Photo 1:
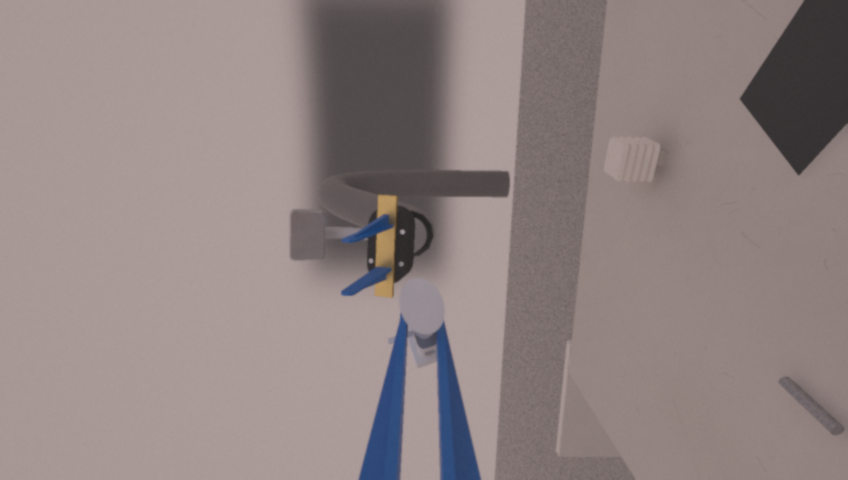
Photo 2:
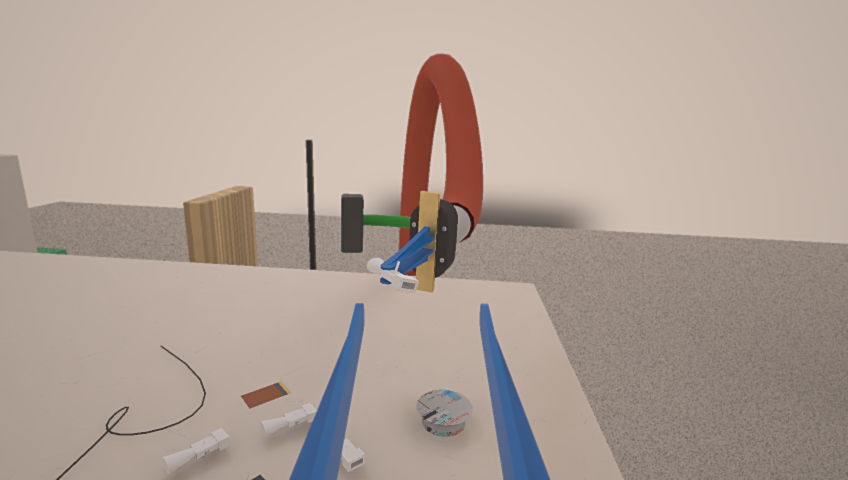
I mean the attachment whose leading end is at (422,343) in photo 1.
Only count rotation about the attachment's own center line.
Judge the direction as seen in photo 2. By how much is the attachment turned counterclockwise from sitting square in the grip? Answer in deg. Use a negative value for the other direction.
-19

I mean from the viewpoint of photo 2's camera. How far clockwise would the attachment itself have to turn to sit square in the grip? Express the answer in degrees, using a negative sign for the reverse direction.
-19

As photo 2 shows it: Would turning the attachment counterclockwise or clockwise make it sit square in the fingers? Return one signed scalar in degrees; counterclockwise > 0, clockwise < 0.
19
